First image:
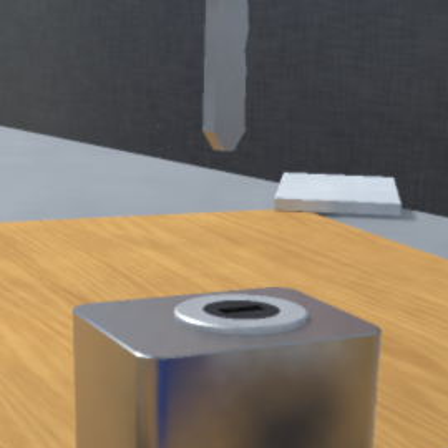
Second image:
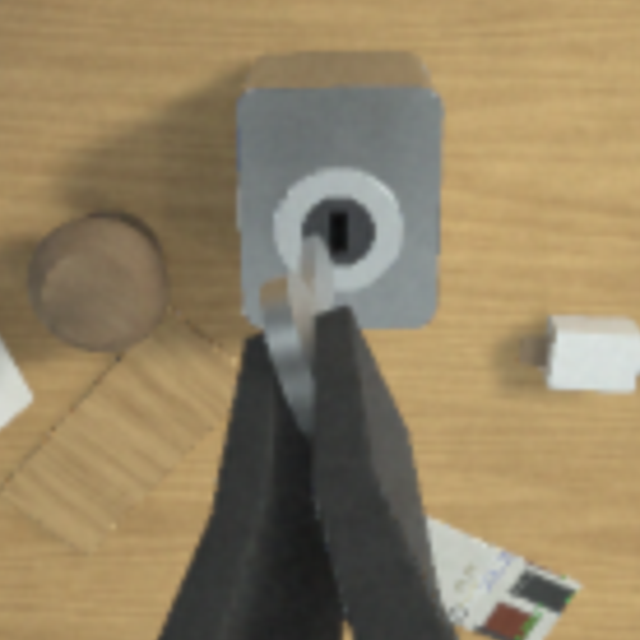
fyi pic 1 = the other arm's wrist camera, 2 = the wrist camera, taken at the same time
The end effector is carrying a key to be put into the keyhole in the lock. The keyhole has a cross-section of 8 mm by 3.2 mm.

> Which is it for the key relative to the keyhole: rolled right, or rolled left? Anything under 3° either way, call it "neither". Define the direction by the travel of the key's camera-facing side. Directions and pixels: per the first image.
right
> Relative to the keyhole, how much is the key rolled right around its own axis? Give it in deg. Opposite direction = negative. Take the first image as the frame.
21
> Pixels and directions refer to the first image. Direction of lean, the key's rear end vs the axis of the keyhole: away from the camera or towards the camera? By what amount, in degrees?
0°
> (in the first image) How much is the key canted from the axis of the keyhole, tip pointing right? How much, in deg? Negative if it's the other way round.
-1
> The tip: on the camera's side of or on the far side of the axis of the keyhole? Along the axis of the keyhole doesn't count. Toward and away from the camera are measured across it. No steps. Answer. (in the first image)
camera's side
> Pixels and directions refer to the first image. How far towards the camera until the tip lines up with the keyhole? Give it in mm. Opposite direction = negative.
-5
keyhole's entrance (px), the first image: (241, 309)
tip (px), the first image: (223, 150)
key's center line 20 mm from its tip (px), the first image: (227, 15)
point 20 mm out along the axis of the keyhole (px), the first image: (244, 191)
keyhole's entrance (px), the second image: (338, 232)
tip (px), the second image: (319, 251)
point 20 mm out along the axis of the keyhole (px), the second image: (339, 270)
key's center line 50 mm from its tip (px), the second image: (310, 397)
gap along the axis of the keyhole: 27 mm
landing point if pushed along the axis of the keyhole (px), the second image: (320, 201)
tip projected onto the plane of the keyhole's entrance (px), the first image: (220, 316)
